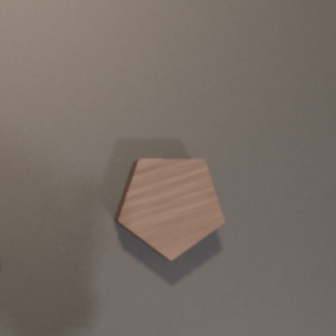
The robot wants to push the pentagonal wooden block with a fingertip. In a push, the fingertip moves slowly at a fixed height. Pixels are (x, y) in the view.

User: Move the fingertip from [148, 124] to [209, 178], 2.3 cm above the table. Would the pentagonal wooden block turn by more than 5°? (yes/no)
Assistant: yes
